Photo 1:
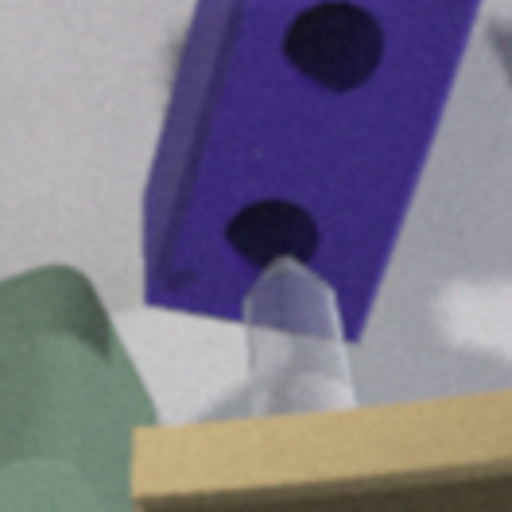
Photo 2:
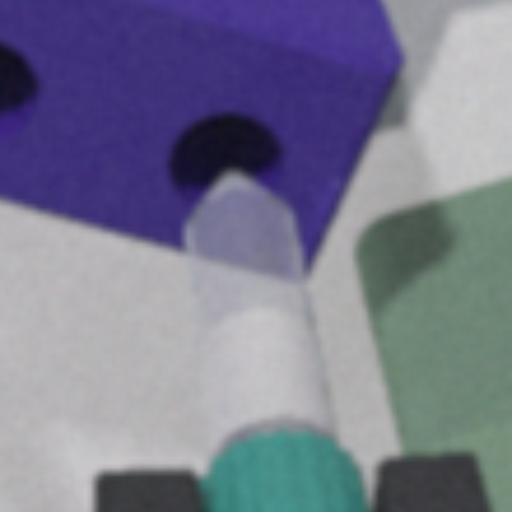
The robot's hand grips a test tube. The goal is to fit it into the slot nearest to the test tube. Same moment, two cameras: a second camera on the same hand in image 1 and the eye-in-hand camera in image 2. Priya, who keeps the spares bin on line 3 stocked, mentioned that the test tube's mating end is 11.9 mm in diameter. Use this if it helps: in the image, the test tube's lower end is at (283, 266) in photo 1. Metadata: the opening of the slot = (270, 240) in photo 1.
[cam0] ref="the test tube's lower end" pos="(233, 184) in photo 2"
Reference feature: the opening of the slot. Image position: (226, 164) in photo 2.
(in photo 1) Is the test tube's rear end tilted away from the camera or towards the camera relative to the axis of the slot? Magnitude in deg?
Away, 1 degree
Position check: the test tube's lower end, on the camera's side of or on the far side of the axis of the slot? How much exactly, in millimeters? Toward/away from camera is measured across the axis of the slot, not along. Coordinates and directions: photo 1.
0 mm
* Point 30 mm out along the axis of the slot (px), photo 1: (293, 361)
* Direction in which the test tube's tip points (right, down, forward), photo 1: [-0.01, -0.34, 0.94]
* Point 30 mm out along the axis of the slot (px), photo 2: (244, 304)
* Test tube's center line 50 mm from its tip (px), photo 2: (277, 470)
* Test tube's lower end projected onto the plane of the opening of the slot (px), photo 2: (229, 156)
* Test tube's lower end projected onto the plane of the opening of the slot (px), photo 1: (278, 241)
